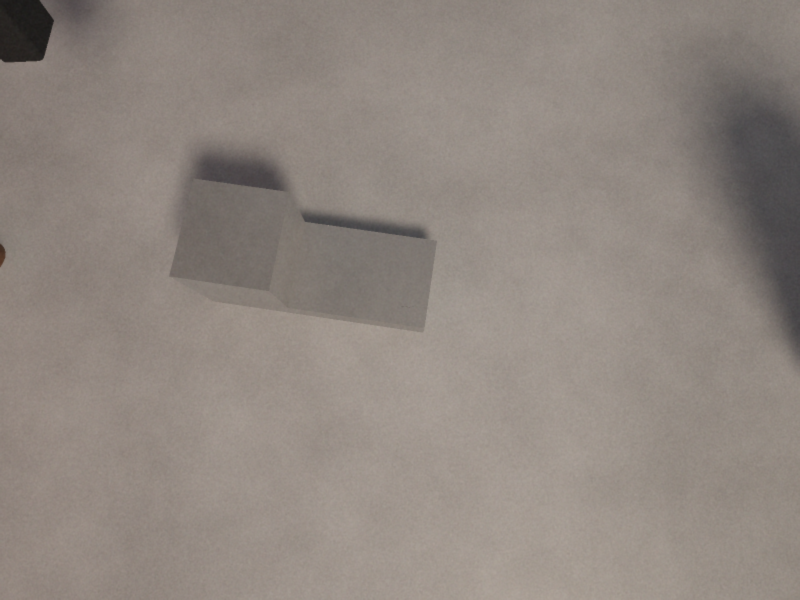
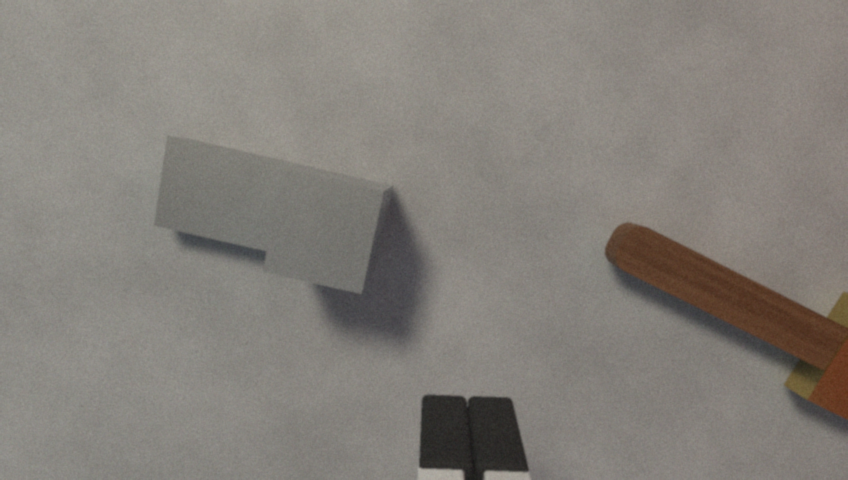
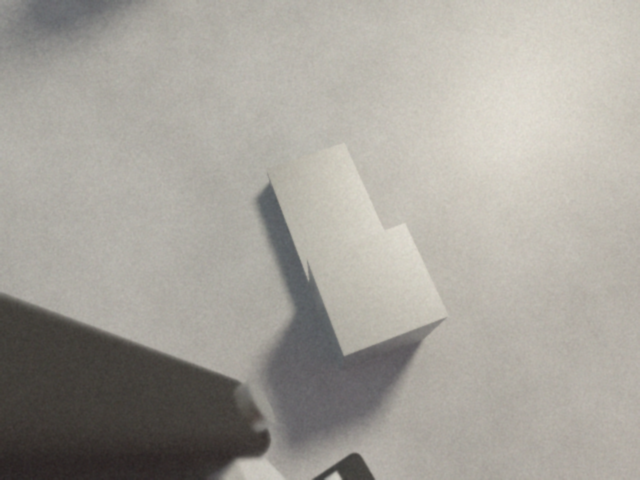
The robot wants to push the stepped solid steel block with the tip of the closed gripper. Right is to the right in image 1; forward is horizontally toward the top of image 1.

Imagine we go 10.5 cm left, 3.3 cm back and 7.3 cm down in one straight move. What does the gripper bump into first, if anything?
The paintbrush
